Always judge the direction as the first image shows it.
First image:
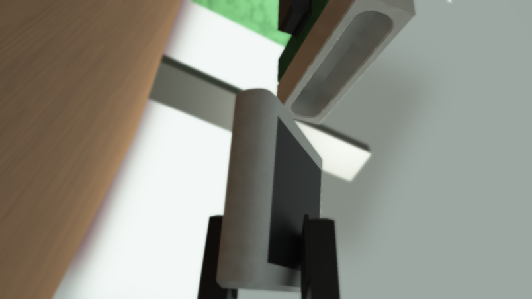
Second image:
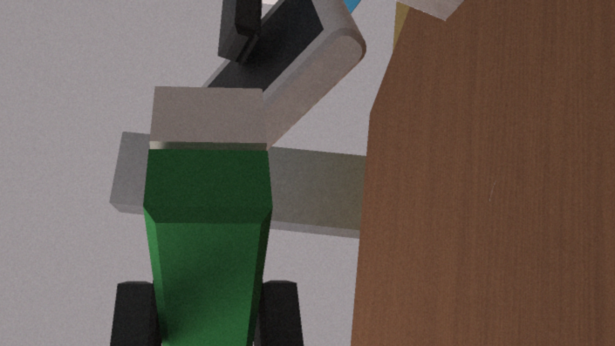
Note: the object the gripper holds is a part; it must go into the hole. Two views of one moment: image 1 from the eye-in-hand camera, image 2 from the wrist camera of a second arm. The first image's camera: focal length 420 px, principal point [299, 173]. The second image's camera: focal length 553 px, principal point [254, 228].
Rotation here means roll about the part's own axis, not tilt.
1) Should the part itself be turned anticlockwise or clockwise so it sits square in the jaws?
clockwise

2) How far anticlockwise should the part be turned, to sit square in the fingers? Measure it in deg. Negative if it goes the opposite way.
-20.0
